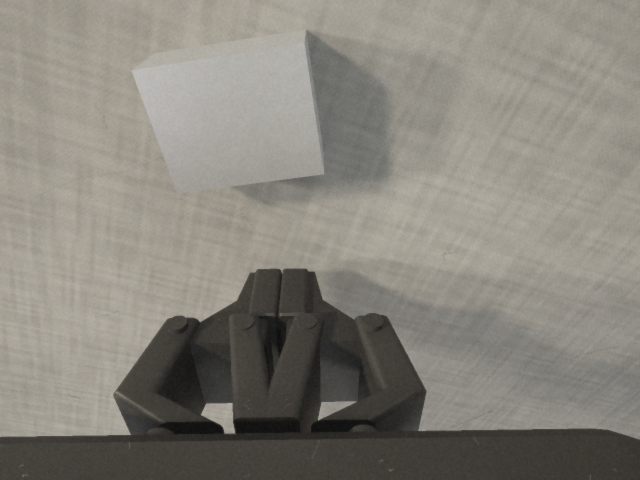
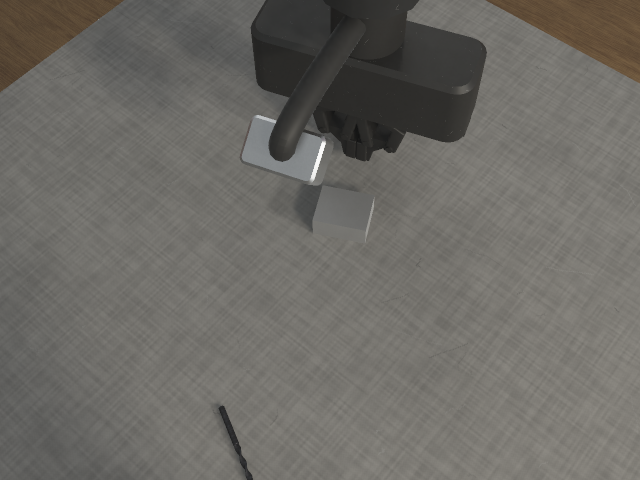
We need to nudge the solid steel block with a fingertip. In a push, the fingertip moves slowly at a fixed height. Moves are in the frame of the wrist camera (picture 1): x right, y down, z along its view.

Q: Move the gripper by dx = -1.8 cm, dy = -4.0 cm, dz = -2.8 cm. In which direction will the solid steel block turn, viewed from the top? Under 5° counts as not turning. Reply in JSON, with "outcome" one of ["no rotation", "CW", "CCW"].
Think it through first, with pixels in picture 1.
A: The push goes from (284, 302) to (191, 140).
In picture 1, it goes mostly up.
The center of mass is at (239, 113). Projected to the push's height, it's at (237, 118).
The push's line passes left of the center of mass.
Pushing up, left of the center of mass, turns it clockwise.
Answer: {"outcome": "CW"}
